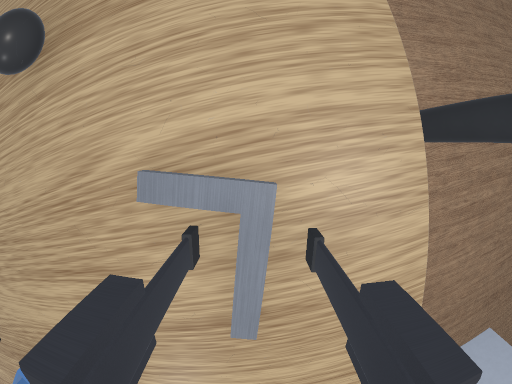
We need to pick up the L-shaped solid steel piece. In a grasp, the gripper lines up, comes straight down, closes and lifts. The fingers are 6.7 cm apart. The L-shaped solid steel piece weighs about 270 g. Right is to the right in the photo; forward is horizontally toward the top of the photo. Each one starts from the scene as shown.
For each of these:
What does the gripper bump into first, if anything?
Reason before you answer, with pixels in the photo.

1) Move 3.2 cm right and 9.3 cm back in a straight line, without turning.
Path of the gripper's tip: (252, 243) to (293, 349)
Height above the table: 0.6 cm to 0.6 cm
After 5.6 cm, a finger hits the L-shaped solid steel piece at (231, 323).
Answer: The L-shaped solid steel piece

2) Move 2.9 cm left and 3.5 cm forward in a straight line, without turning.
Path of the gripper's tip: (252, 243) to (204, 187)
Height above the table: 0.6 cm to 0.6 cm
After 1.6 cm, a finger hits the L-shaped solid steel piece at (178, 206).
Answer: The L-shaped solid steel piece

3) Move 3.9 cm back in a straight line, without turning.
Path of the gripper's tip: (252, 243) to (253, 296)
Height above the table: 0.6 cm to 0.6 cm
Nothing is in the way.
Answer: Nothing

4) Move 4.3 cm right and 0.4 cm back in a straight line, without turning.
Path of the gripper's tip: (252, 243) to (321, 247)
Height above the table: 0.6 cm to 0.6 cm
After 2.4 cm, a finger hits the L-shaped solid steel piece at (236, 262).
Answer: The L-shaped solid steel piece
